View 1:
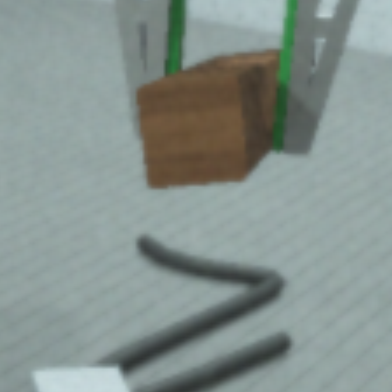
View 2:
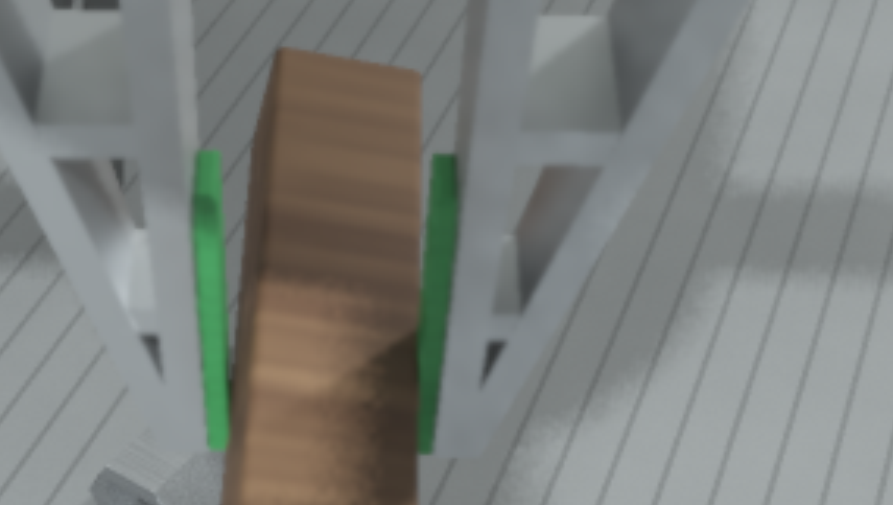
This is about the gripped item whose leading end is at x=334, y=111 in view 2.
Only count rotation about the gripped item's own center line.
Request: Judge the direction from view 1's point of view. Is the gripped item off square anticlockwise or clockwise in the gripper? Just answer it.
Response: Anticlockwise
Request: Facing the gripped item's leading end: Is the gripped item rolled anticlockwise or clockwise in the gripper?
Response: Anticlockwise
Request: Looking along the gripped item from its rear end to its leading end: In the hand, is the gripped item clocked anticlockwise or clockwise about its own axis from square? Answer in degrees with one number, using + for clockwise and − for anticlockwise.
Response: +11
